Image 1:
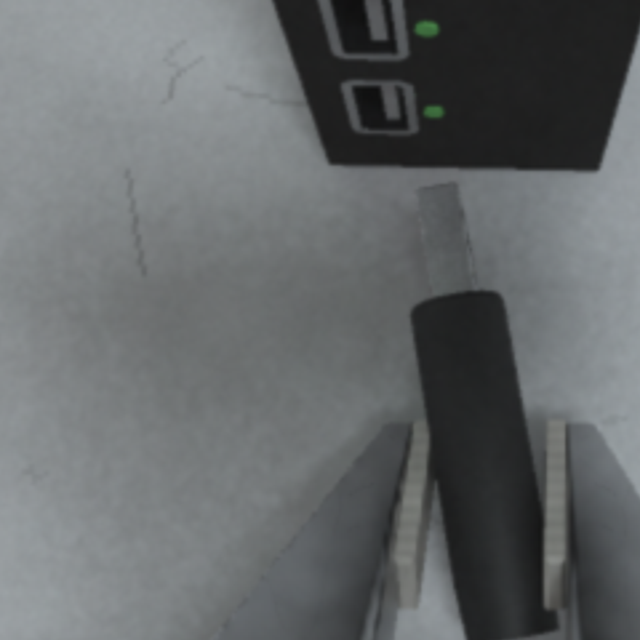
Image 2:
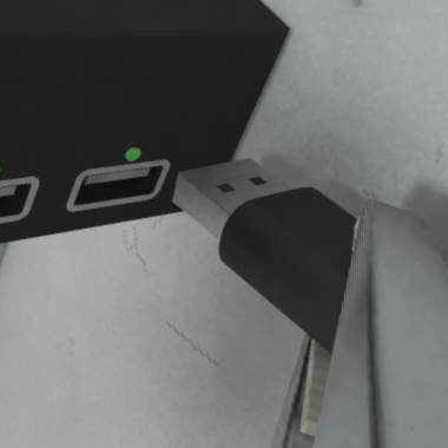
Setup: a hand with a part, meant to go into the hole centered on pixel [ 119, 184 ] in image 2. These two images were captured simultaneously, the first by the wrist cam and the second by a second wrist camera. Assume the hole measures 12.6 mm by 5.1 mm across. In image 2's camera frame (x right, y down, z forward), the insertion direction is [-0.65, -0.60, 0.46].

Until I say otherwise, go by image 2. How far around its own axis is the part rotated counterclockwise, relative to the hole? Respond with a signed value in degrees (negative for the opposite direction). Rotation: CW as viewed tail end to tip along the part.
+4

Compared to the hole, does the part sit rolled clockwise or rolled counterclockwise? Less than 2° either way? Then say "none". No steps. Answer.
Counterclockwise

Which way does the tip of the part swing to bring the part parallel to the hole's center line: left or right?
Right

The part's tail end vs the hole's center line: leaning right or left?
Right

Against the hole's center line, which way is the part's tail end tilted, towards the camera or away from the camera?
Towards

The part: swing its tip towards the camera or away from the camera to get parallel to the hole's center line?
Towards
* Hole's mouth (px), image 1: [381, 108]
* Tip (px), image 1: [440, 202]
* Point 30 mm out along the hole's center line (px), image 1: [370, 400]
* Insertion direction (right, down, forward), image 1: [0.00, -0.97, 0.24]
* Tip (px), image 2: [211, 178]
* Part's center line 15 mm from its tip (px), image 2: [284, 235]
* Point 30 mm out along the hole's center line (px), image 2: [250, 342]
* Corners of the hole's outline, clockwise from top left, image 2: [83, 175], [164, 164], [152, 193], [72, 206]
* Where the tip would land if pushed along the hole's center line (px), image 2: [180, 143]
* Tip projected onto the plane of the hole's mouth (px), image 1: [442, 135]
